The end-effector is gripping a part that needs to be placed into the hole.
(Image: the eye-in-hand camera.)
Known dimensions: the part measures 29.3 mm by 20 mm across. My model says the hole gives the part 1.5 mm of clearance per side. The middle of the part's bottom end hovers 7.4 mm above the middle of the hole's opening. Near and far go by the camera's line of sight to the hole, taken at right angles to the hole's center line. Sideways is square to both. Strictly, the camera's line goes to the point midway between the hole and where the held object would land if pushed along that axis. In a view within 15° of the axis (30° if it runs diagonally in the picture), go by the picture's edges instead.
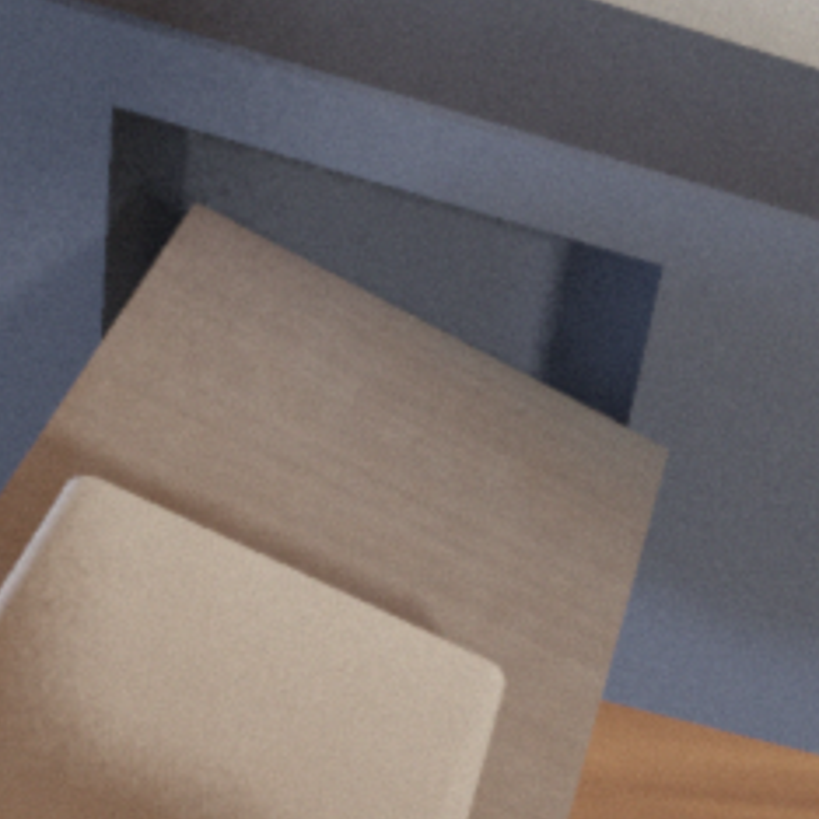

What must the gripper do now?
Twist the part 14° anticlockwise, as seen from its tail end. Shift the part 2.8 mm to the left and 1.5 mm nearer to the camera. Then guide it straight in.

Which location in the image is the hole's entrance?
(371, 355)

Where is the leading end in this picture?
(380, 455)

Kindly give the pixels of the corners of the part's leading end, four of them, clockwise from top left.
(197, 199), (669, 446), (536, 675), (94, 464)

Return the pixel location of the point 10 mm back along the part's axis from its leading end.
(339, 545)

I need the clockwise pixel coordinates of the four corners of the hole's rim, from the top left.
(111, 105), (663, 265), (595, 572), (96, 440)

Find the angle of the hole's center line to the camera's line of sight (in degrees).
32

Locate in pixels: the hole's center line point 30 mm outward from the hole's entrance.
(243, 634)

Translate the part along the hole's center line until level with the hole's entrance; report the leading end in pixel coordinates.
(406, 394)

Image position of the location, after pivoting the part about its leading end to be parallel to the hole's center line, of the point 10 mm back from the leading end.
(341, 546)
